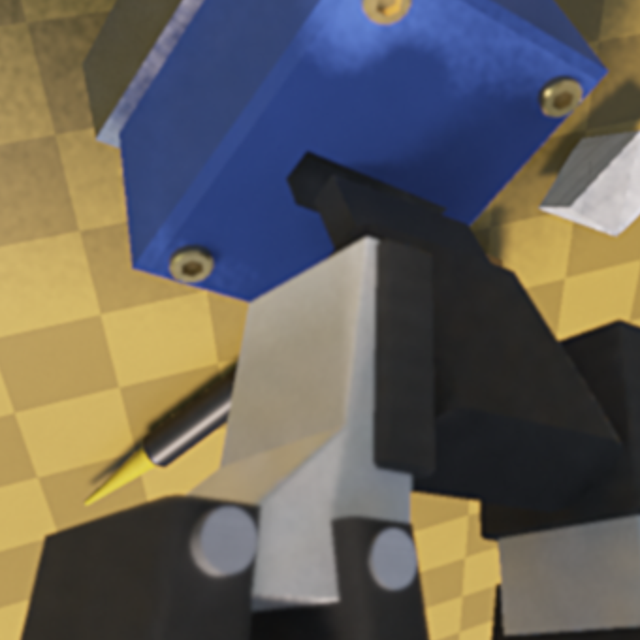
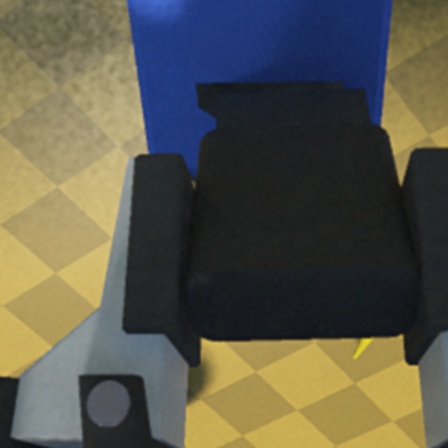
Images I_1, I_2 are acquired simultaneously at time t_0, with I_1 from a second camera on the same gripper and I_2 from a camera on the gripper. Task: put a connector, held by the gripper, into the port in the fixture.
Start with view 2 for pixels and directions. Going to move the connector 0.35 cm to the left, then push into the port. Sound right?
Not yet. Tilt the connector's back end 4 degrees further from the camera, pivoting on its tip. Then make that move, and guide it straight in.
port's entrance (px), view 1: (363, 202)
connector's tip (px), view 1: (387, 220)
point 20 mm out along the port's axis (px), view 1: (404, 311)
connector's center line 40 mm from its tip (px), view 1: (508, 457)
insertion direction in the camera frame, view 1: [-0.27, -0.65, 0.71]
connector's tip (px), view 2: (291, 109)
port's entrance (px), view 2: (270, 102)
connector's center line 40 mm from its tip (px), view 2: (302, 299)
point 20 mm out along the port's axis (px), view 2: (269, 188)
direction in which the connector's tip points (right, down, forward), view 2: [0.02, -0.54, 0.84]
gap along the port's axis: 0.21 cm
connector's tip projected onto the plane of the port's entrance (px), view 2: (291, 101)
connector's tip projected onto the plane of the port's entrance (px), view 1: (383, 210)
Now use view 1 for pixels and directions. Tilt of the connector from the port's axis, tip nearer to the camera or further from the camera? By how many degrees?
further, 2 degrees
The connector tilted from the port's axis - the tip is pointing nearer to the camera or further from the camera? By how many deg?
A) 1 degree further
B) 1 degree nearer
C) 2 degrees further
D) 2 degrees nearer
C
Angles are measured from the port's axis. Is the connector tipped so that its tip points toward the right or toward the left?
Its tip points toward the left.
